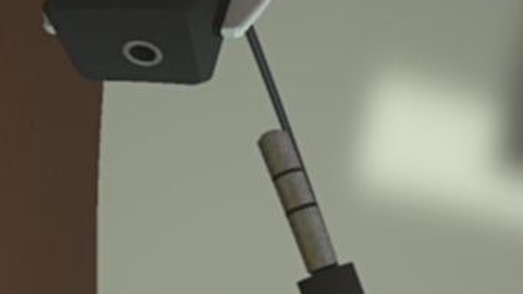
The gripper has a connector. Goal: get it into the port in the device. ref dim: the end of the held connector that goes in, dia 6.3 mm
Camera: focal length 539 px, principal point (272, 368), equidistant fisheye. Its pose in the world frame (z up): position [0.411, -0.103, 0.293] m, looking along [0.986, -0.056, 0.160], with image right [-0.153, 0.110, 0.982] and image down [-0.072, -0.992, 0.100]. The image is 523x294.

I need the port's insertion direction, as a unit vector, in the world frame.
[0.14, 0.99, 0.08]
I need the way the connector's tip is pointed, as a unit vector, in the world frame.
[0.03, 0.89, -0.45]
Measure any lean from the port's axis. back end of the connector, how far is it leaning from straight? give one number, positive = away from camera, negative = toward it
+3.0°
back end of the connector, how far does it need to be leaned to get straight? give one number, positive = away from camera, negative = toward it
-3.0°
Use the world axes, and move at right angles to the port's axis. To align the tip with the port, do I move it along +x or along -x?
+x
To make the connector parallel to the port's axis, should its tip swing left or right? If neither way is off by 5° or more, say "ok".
right
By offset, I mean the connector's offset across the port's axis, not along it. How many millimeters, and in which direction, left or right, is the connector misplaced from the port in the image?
31.1 mm, right
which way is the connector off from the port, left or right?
right
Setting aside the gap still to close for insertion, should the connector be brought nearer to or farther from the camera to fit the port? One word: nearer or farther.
farther
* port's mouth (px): (142, 53)
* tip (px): (270, 134)
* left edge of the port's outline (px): (128, 50)
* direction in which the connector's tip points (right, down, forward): [-0.35, -0.93, -0.09]
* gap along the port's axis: 2.02 cm
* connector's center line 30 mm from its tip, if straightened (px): (242, 274)
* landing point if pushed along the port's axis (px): (286, 58)
